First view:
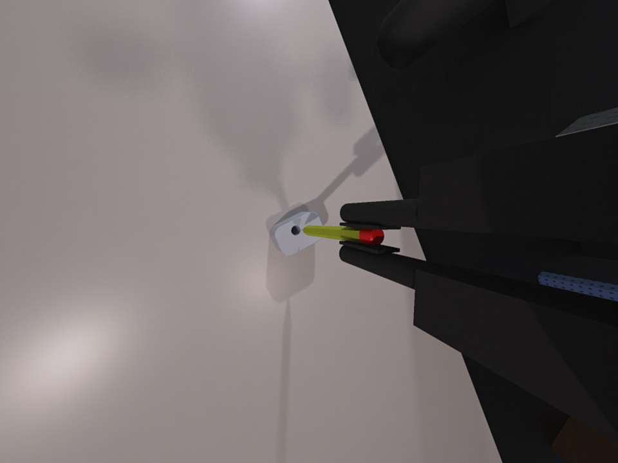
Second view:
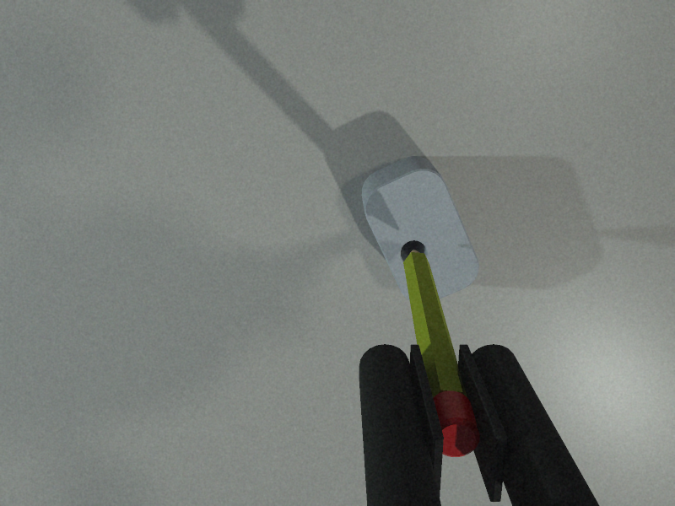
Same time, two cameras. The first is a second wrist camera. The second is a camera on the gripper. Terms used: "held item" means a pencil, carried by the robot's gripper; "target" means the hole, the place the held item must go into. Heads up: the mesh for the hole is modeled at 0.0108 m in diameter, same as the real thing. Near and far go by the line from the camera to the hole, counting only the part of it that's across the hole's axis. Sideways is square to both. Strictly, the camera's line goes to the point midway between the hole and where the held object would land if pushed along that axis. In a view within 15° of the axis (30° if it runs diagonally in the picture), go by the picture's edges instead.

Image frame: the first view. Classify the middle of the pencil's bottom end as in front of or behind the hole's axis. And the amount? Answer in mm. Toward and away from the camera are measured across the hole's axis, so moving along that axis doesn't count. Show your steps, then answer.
The first view: leading end at (302, 229), hole at (296, 230)
The second view: leading end at (413, 250), hole at (413, 253)
Let g be the gap along the axis, d the offset away from the first view's camera, and s the offset downward in the first view
s ≈ -2.2 mm
In the first view it looks 6.6 mm out along the axis: 0.33 g + 0.94 d + 0.01 s = 6.6
In the second view it looks -1.0 mm out along the axis: 0.35 g - 0.78 d + 0.53 s = -1.0
Solving: g = 9.1 mm, d = 3.9 mm
Answer: Behind, 3.9 mm
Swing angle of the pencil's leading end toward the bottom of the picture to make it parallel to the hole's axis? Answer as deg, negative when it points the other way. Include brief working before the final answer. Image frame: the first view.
Leading end at (302, 229)
50 mm back along its center line: (322, 231)
If it were straight, that would be at (322, 234)
The difference has a component of 2.4 px toward the top of the picture
At about 1.16 px/mm, that's 2.4 / 1.16 = 2.1 mm
Its rear end leans asin(2.1 / 50) = 2° that way, so its leading end points toward the bottom of the picture
Answer: -2
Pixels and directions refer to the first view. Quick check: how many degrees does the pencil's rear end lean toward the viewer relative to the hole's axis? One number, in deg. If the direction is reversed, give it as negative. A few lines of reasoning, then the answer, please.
If it were straight, the pencil would be seen about 21° from end-on
It's seen about 20° from end-on
Its rear end leans 21 - 20 = 1° toward the viewer, so its leading end points away from the viewer
Answer: 1
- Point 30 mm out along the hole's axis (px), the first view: (305, 232)
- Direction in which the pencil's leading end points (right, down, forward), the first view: [-0.37, -0.04, 0.93]
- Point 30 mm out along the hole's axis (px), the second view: (423, 279)
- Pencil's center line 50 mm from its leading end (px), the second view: (425, 301)
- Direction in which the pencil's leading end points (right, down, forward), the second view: [0.04, -0.33, 0.94]
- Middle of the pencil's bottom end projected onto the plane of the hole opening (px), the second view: (410, 243)
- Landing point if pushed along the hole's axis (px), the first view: (299, 229)
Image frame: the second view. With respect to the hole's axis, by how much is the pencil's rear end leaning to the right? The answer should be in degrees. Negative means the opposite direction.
-2
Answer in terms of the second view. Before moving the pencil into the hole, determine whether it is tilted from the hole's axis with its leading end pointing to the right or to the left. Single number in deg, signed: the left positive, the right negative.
-2
